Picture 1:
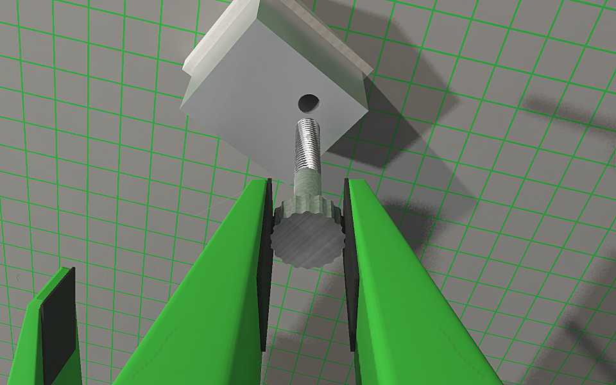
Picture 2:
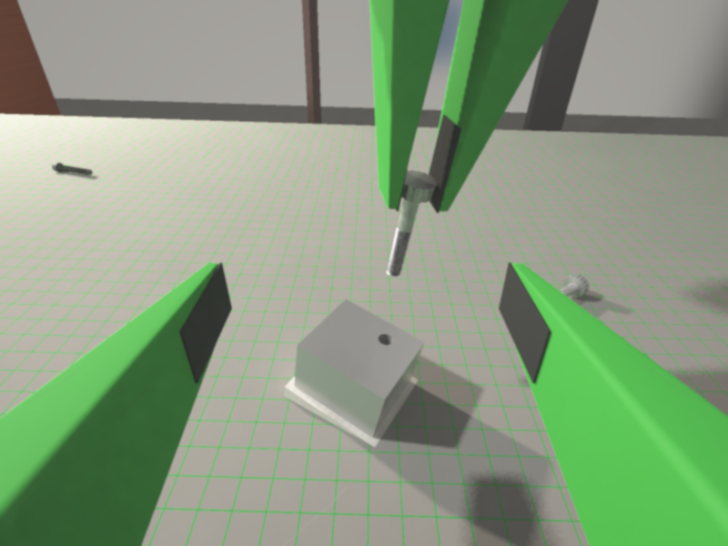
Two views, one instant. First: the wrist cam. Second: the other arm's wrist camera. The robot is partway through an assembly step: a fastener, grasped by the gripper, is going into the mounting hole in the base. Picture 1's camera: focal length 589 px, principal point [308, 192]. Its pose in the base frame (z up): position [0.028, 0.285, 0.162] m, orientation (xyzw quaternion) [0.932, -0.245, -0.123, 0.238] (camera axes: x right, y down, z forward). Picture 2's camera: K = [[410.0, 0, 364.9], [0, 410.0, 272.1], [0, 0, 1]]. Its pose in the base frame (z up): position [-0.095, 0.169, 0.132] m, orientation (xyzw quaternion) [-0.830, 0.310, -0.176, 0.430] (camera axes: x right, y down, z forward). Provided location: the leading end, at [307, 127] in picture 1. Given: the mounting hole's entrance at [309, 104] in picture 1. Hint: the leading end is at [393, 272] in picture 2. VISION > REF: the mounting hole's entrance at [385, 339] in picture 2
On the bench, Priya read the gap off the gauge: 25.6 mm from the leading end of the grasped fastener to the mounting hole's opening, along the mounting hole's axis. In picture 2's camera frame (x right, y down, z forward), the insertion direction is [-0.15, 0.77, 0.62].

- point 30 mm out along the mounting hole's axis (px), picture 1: [309, 172]
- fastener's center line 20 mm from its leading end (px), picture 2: [405, 223]
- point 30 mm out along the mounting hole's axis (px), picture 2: [402, 277]
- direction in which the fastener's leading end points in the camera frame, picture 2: [-0.15, 0.77, 0.62]
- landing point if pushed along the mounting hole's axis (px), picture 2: [380, 323]
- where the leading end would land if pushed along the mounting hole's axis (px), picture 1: [307, 74]

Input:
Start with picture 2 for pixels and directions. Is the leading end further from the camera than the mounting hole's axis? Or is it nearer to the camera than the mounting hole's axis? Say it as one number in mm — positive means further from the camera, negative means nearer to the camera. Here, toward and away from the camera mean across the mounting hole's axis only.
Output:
+7.3

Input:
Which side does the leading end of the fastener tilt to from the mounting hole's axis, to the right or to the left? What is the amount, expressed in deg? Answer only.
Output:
0.0°

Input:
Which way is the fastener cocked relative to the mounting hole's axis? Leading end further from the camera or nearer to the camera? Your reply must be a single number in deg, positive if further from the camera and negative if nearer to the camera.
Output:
0.0
